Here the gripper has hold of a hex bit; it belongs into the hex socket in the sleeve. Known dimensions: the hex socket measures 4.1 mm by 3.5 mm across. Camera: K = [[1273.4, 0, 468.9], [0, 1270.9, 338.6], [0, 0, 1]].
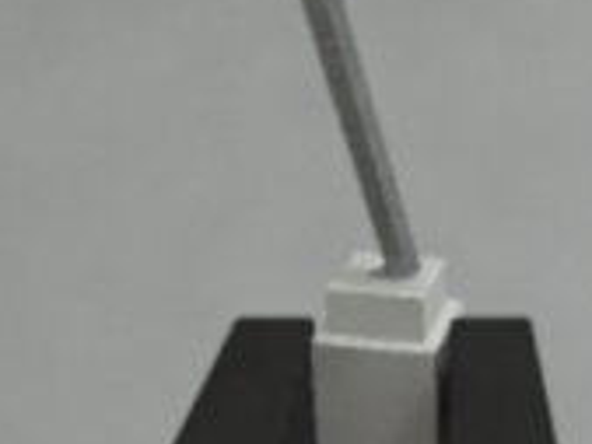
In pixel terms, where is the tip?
(404, 271)

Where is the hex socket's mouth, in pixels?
(386, 271)

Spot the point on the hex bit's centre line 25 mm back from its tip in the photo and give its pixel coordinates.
(339, 59)

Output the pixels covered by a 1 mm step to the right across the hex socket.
9.6

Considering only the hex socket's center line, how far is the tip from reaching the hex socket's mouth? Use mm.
0.7 mm

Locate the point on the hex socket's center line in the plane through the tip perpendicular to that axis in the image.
(386, 265)

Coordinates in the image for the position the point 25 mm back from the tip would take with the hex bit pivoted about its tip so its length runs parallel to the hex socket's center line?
(396, 30)

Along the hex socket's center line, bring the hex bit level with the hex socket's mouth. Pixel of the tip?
(404, 277)

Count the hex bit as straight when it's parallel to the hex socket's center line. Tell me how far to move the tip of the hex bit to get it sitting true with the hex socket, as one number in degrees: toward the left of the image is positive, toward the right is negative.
12°

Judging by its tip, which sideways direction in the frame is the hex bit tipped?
Right

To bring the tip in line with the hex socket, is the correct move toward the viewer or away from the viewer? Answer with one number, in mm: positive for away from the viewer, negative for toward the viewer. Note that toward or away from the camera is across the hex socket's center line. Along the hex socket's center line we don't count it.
+1.6

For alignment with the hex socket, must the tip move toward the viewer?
No

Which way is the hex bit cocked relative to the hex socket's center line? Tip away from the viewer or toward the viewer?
Away

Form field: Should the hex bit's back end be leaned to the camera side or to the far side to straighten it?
The back end should be leaned 13° to the far side.

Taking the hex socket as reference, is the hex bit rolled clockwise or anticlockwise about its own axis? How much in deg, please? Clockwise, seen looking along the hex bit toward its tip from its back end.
Unclear from this view: probably between 24° clockwise and 21° anticlockwise. A closer look or another angle would help.

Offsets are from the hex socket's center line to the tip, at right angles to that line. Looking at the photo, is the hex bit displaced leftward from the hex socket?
No

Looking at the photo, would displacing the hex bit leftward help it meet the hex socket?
Yes
